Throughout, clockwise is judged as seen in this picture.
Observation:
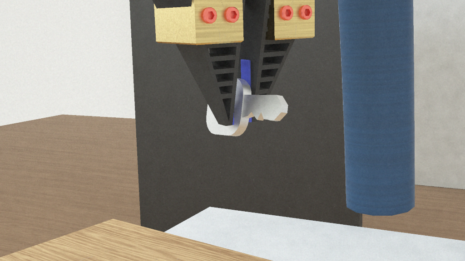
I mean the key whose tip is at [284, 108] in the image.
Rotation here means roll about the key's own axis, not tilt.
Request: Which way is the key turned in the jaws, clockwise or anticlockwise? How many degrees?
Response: 13° clockwise
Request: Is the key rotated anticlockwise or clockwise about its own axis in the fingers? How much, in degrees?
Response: 13° clockwise
